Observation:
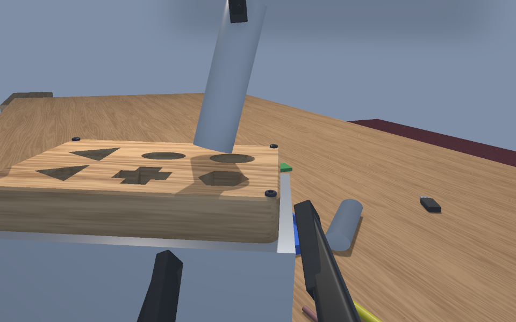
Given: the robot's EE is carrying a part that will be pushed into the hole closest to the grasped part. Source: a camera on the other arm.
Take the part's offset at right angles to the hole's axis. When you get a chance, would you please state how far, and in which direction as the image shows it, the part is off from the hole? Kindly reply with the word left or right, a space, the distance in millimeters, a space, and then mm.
left 14.8 mm
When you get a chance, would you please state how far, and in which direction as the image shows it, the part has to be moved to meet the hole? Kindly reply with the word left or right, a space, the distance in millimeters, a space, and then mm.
right 14.8 mm
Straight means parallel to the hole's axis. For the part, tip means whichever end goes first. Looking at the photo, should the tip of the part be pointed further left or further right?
It should be pointed further right.
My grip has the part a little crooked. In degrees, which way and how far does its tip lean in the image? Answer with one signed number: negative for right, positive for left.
13°
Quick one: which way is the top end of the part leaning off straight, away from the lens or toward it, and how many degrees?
Away from the lens, 9°
